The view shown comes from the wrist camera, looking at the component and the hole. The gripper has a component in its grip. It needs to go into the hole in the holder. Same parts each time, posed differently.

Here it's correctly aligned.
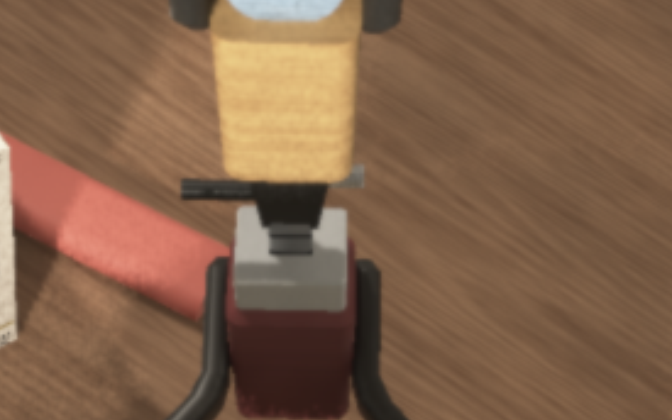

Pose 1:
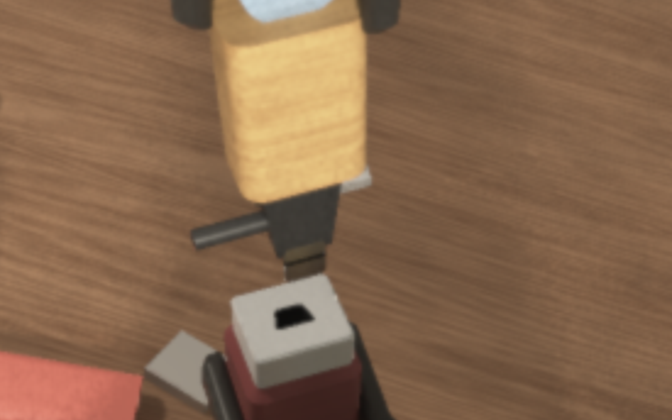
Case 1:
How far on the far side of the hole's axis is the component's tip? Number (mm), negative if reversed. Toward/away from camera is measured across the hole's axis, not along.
-4.2

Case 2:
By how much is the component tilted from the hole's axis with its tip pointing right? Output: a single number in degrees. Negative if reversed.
3

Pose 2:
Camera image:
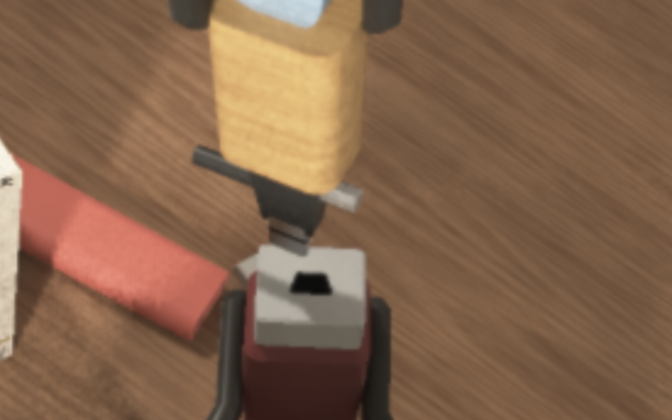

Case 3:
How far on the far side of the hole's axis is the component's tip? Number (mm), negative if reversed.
1.9

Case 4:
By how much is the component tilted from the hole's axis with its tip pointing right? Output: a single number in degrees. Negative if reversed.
3

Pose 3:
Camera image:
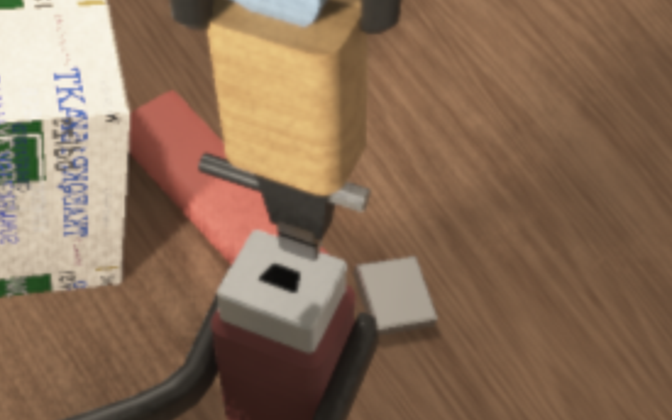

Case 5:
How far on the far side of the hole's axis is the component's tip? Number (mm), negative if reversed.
-1.5

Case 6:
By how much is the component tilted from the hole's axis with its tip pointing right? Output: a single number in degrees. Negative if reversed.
2

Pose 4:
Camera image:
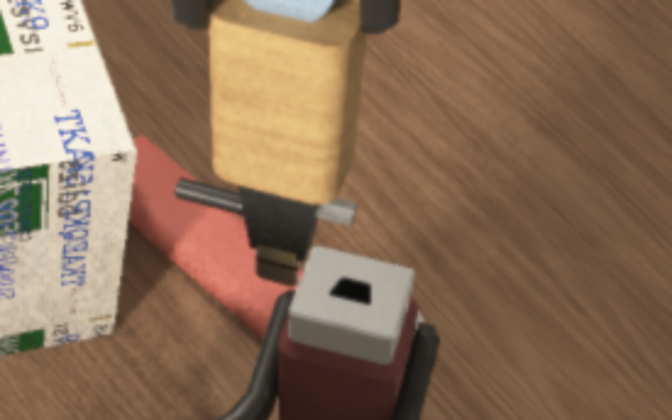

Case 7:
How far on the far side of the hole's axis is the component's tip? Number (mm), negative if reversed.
-3.6

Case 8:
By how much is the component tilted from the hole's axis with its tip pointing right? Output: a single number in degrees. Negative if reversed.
-1

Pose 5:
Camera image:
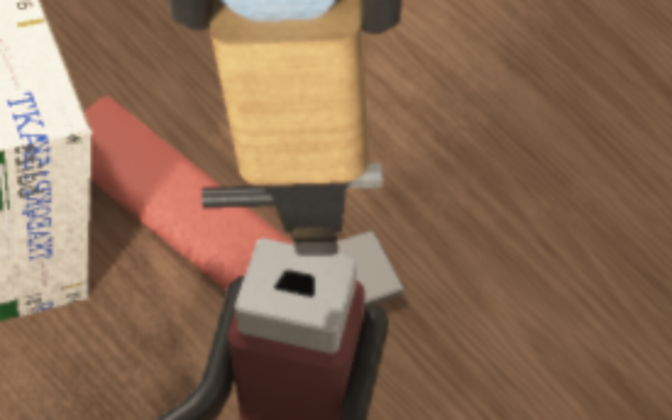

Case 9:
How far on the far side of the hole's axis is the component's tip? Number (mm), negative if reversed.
-0.9

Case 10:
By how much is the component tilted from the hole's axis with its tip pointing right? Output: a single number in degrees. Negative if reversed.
4

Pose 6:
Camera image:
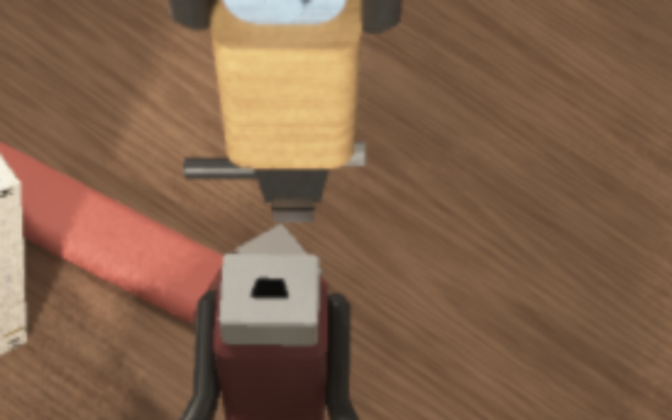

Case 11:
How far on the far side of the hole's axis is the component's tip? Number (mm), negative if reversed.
-1.3

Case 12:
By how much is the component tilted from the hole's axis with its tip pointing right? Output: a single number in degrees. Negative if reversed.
1

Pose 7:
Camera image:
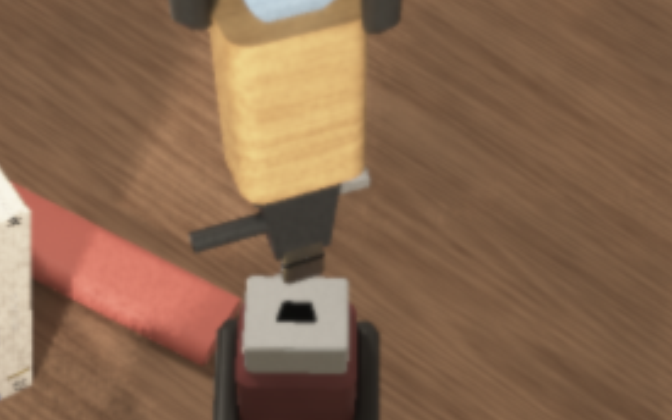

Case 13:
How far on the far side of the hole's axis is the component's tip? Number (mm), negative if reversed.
-3.5

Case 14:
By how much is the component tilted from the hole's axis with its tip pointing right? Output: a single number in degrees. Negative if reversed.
2
